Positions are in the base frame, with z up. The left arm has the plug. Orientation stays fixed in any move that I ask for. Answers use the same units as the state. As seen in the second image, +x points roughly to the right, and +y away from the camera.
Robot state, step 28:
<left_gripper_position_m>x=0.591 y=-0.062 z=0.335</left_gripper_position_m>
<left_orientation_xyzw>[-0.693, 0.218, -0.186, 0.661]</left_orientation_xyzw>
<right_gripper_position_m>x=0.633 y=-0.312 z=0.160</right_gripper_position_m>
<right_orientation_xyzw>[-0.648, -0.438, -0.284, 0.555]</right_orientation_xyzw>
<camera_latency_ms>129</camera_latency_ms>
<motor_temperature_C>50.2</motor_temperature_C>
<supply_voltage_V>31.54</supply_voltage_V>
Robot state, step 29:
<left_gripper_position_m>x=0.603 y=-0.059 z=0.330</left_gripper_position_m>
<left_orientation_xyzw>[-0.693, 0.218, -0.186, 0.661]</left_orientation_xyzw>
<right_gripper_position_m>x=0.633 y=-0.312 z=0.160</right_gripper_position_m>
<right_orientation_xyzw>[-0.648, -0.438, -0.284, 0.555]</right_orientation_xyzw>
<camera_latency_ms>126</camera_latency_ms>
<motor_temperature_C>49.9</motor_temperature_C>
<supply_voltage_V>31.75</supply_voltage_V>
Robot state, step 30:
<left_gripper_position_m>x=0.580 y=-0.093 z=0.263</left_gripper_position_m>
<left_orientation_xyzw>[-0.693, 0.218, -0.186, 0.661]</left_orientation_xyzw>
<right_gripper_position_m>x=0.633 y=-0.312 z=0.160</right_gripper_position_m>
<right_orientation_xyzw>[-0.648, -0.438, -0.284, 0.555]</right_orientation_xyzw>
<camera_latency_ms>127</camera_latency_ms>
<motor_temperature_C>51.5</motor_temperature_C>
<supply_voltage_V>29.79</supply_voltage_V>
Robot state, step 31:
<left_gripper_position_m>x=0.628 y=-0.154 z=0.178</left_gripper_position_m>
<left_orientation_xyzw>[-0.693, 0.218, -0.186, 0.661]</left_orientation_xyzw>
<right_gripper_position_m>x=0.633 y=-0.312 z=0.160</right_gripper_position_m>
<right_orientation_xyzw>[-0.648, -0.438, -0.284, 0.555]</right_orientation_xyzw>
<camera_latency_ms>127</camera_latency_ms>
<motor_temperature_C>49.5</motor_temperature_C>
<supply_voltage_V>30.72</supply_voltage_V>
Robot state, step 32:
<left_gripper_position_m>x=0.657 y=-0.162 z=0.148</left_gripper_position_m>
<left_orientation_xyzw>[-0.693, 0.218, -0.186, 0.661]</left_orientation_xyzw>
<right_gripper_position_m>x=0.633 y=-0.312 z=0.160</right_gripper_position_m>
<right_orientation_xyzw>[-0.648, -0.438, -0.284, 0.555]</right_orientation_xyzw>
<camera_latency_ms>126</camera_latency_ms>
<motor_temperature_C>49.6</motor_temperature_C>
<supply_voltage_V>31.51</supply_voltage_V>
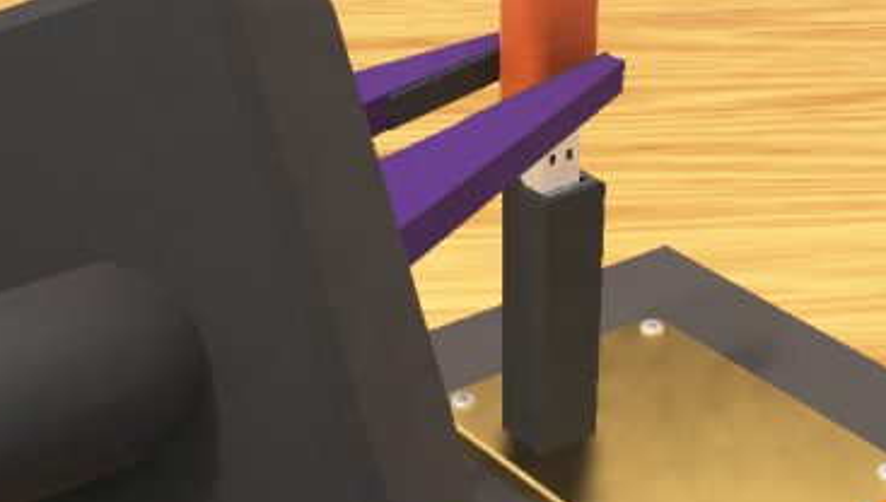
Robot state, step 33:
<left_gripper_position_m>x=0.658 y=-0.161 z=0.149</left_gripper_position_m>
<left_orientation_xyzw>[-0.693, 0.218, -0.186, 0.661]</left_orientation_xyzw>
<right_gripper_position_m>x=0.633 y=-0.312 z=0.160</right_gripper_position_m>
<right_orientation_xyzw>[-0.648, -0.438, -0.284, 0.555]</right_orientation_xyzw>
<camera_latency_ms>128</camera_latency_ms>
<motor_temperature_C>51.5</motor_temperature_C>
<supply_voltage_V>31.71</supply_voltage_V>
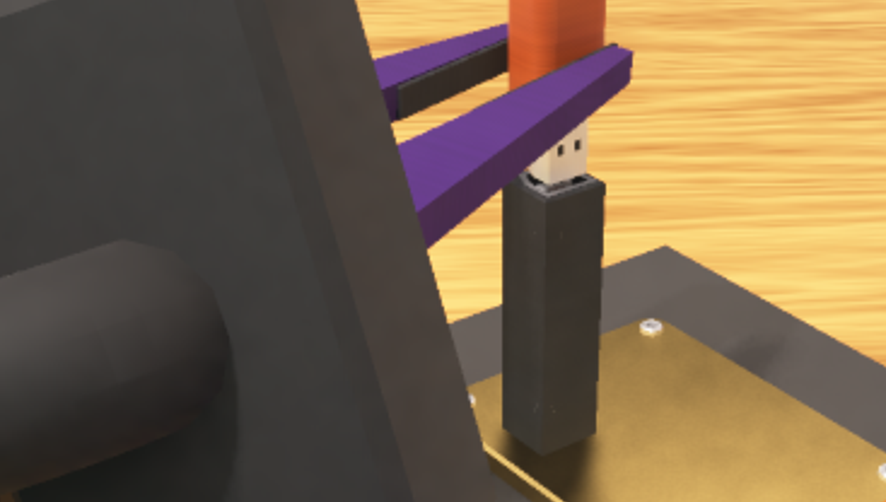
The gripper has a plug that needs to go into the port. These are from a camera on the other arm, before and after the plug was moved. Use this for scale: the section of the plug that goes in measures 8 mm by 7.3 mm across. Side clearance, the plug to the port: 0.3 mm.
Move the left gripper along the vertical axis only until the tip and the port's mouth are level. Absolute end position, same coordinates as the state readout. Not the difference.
x=0.658 y=-0.161 z=0.148

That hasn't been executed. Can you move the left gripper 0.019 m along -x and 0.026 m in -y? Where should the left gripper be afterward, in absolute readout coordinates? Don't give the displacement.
x=0.639 y=-0.187 z=0.149

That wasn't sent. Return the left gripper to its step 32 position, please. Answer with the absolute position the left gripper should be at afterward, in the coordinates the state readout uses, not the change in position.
x=0.657 y=-0.162 z=0.148
